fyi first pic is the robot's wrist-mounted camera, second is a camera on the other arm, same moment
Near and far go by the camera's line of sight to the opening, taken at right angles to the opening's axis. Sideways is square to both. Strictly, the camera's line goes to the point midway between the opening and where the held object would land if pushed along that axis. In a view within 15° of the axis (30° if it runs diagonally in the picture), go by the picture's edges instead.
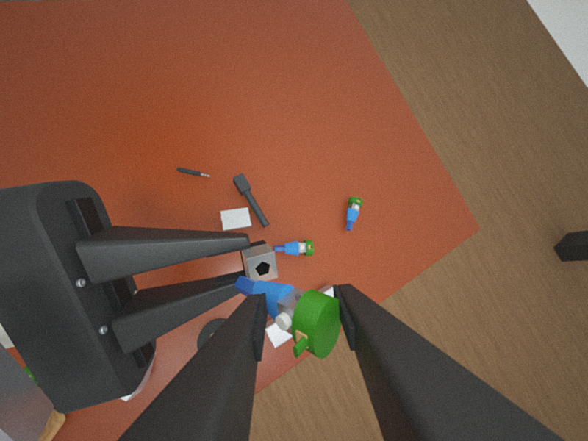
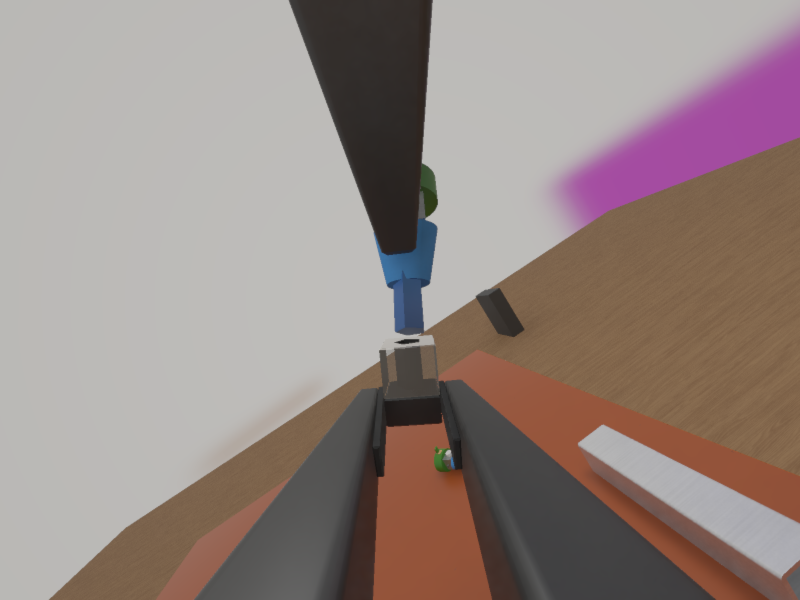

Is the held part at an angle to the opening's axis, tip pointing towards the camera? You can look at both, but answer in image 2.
Yes
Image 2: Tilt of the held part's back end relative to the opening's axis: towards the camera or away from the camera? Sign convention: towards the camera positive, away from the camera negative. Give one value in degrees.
-26
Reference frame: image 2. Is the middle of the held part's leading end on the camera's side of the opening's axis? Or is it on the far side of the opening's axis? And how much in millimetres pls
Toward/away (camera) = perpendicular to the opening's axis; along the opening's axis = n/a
16.6 mm to the camera's side
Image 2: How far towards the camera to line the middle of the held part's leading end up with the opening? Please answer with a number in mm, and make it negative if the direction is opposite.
-16.6
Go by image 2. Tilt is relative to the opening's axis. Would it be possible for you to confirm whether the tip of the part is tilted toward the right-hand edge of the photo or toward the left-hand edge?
It is tilted toward the left-hand edge.
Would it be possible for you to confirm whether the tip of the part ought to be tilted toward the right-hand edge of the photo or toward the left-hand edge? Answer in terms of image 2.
It ought to be tilted toward the right-hand edge.
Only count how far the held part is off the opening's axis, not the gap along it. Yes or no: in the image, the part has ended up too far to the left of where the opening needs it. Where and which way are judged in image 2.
No
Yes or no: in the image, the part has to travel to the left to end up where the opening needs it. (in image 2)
Yes
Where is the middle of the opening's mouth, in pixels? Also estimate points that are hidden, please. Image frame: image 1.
[263, 268]
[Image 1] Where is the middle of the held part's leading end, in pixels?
[241, 283]
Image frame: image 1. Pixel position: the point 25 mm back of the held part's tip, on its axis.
[268, 296]
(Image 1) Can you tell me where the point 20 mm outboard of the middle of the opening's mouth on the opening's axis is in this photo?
[272, 282]
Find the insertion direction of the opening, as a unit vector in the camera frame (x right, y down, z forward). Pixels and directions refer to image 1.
[-0.40, -0.20, 0.89]
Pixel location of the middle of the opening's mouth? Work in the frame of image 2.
[407, 341]
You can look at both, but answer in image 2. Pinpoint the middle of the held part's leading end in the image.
[411, 331]
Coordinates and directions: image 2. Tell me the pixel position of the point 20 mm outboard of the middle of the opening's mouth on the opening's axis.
[402, 290]
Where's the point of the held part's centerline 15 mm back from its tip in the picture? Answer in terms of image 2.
[408, 290]
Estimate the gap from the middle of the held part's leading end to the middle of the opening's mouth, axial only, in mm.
6.5
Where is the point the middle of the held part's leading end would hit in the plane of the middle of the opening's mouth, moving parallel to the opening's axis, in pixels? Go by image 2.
[412, 350]
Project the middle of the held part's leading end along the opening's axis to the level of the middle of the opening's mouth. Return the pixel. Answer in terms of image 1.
[239, 278]
